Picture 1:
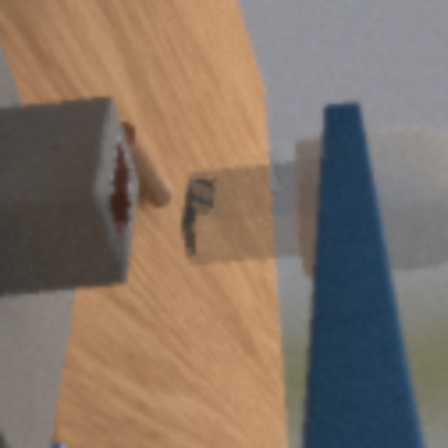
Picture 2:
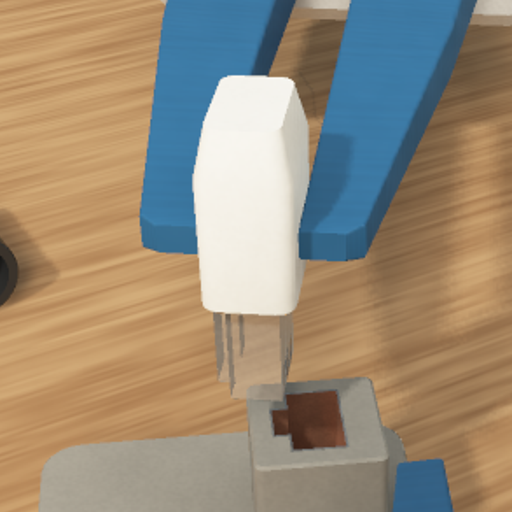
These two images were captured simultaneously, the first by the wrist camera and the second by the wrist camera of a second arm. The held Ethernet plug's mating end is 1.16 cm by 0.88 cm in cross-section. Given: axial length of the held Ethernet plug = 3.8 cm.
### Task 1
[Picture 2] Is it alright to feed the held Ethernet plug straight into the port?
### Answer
Not yet. Roll the held Ethernet plug 12.4 deg counterclockwise, as seen from its back end. Move the held Ethernet plug 7 mm right. Then push it straight in.
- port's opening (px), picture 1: (119, 188)
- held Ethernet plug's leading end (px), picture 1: (188, 218)
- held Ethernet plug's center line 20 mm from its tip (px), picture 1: (336, 203)
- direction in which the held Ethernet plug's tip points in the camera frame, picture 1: [-0.99, 0.12, 0.06]
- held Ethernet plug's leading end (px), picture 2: (263, 373)
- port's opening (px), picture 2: (315, 419)
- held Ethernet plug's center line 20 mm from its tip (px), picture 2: (256, 240)
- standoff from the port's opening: 8 mm
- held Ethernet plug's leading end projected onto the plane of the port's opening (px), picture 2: (265, 421)
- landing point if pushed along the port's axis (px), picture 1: (130, 224)
